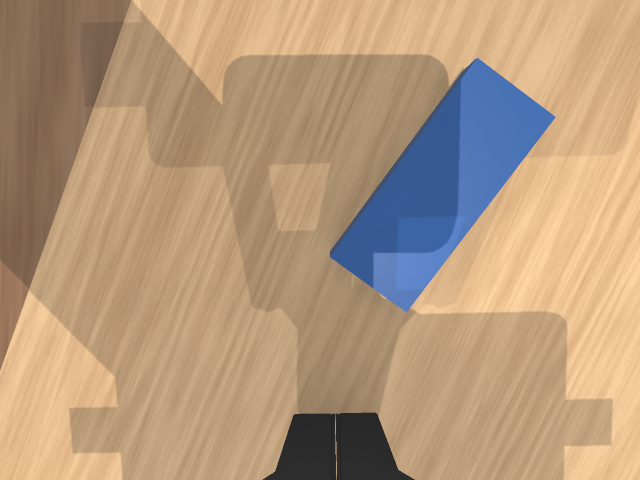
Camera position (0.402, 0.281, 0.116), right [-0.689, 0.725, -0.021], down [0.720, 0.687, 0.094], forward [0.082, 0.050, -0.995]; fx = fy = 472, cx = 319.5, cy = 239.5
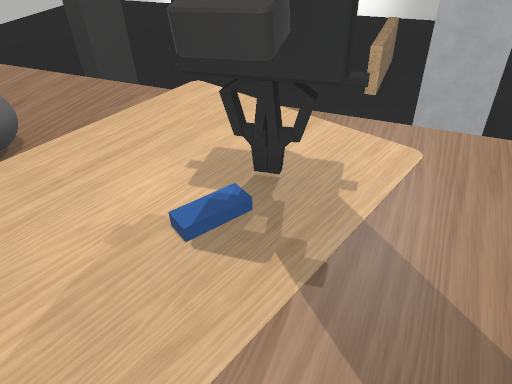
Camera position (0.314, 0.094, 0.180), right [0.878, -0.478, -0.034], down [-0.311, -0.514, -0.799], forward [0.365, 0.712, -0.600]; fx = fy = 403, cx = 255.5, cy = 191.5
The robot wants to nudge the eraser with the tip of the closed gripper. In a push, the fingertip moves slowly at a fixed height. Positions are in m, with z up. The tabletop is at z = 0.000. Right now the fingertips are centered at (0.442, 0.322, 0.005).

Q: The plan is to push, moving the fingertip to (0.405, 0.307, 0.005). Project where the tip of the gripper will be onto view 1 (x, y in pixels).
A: (398, 279)

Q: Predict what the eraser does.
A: It slides along with almost no turn.
